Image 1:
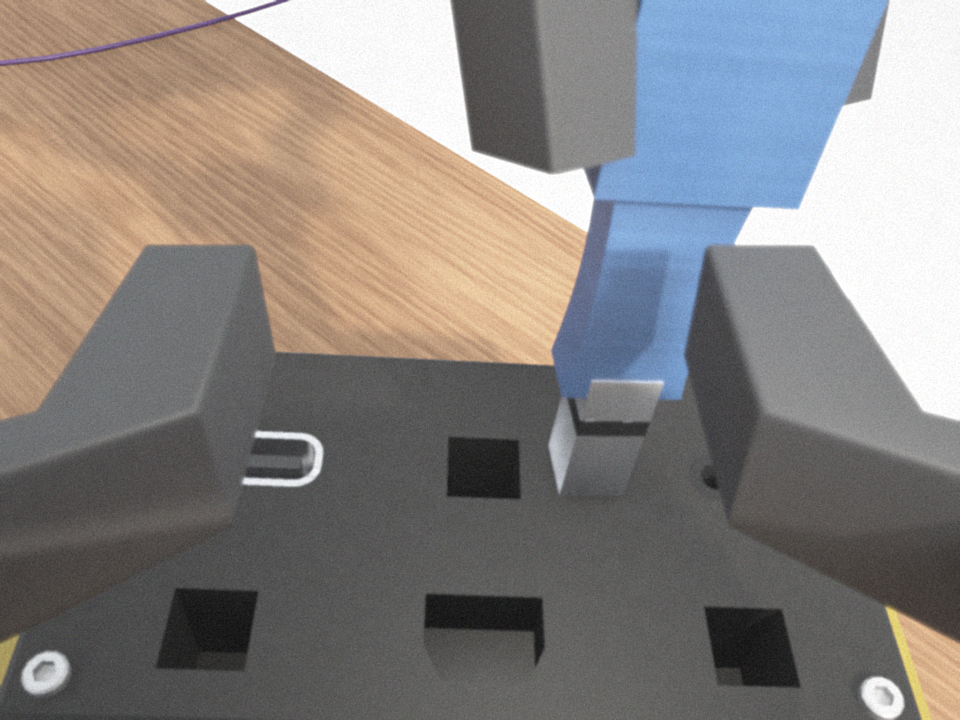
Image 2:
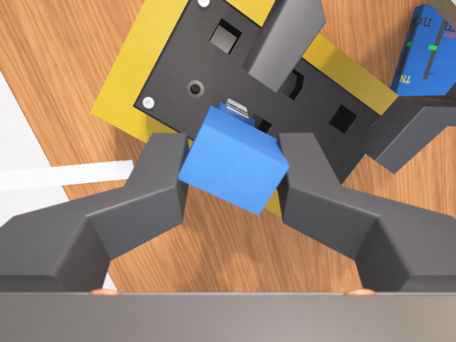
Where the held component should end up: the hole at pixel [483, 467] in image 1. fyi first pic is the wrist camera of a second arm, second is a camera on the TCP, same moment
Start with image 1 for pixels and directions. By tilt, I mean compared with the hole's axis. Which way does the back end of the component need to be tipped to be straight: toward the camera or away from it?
The back end needs to be tipped toward the camera.
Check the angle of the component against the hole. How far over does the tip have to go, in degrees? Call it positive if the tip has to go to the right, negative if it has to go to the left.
+2°
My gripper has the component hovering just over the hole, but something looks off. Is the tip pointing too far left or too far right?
Too far left.
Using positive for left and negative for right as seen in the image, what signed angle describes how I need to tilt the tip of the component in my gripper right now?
-2°
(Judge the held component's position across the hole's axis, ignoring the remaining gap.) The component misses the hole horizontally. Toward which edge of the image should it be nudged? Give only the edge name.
left
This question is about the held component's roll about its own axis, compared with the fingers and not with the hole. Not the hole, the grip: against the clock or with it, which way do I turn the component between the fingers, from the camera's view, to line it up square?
against
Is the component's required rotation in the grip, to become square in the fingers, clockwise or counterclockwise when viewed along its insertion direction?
Counterclockwise
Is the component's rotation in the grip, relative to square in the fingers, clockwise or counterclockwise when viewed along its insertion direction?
Clockwise
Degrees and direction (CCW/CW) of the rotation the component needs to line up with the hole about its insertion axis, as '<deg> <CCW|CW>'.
5 CW
